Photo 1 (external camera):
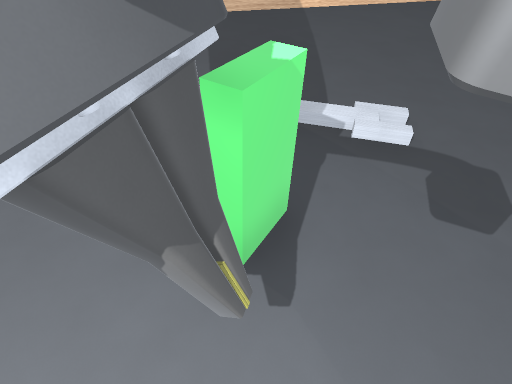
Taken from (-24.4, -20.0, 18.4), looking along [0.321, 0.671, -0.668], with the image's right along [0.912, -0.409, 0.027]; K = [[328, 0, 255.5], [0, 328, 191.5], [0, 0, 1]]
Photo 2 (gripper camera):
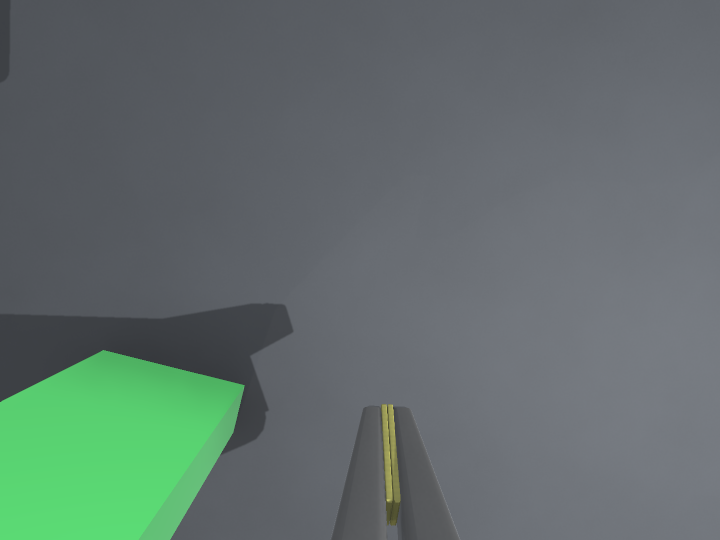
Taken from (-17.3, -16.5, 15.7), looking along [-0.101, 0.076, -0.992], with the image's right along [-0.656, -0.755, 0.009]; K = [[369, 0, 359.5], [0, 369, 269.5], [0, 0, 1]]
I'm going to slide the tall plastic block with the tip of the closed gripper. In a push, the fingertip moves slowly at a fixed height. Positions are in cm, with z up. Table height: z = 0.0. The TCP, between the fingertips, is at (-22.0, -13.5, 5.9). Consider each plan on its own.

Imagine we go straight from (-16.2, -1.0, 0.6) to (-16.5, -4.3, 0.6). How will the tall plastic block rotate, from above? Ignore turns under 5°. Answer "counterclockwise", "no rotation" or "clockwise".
clockwise

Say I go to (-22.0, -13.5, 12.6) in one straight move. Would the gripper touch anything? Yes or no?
No

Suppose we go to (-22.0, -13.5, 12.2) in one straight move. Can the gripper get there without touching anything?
Yes.
